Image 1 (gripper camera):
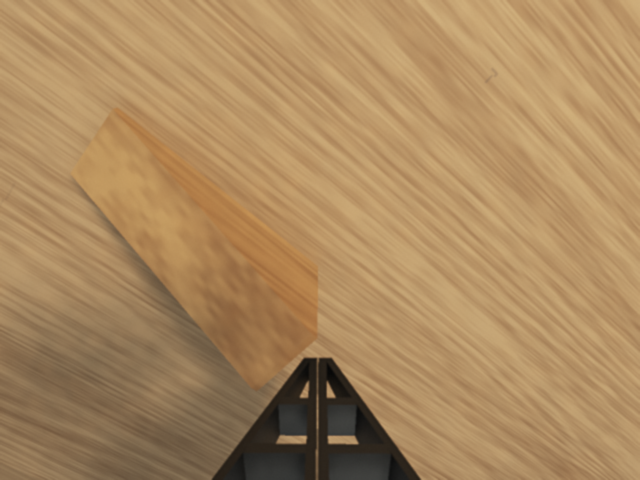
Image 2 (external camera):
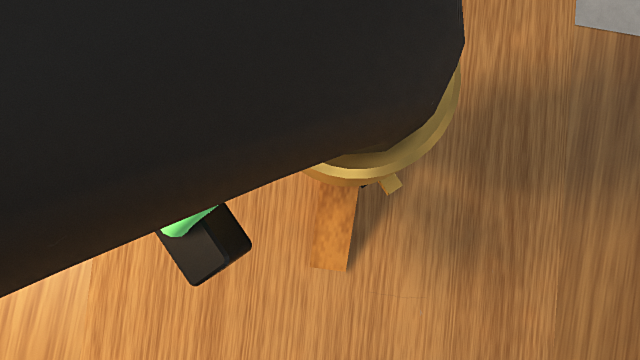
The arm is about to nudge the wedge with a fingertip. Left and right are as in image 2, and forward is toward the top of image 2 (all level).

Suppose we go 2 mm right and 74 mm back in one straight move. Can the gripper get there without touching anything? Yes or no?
No
